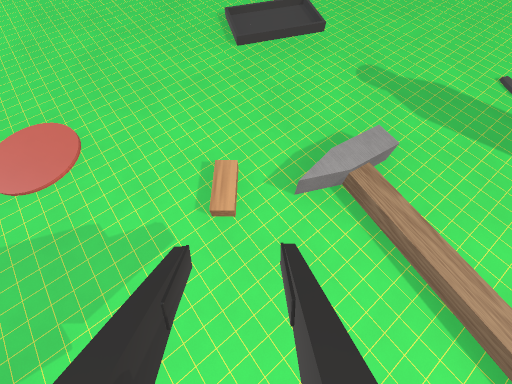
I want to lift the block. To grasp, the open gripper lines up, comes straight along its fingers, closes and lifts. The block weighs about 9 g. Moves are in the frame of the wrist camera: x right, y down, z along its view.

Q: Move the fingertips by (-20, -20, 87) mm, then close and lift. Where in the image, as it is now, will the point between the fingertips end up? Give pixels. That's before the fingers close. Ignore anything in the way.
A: (221, 204)

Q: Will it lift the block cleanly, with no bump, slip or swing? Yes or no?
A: Yes
